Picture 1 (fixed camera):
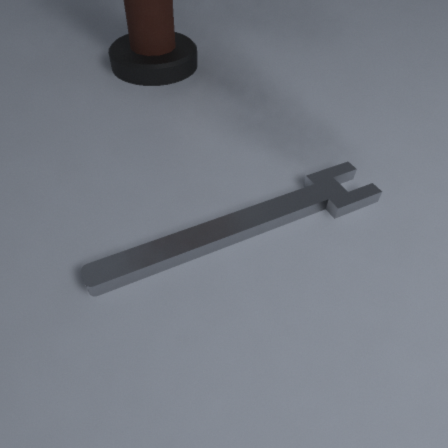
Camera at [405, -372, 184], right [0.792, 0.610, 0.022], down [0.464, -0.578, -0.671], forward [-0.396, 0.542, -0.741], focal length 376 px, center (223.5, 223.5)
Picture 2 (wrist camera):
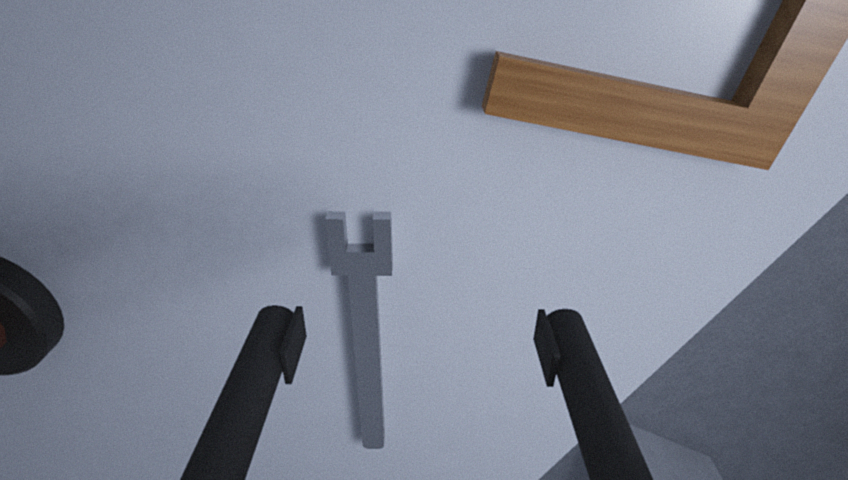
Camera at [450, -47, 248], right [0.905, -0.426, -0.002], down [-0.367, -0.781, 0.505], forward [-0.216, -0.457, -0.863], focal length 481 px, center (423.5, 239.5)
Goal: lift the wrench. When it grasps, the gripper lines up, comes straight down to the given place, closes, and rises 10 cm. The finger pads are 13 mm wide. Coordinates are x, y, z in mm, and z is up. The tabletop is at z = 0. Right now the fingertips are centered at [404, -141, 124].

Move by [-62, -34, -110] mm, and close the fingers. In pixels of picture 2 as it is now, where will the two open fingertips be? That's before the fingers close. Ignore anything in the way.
[286, 274] and [415, 275]

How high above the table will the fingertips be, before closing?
14 mm

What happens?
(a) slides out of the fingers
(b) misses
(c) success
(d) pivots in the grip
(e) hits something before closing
b

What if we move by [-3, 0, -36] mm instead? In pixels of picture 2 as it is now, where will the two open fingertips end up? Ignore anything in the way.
[317, 264] and [509, 267]

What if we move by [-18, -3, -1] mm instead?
[266, 341] and [487, 343]
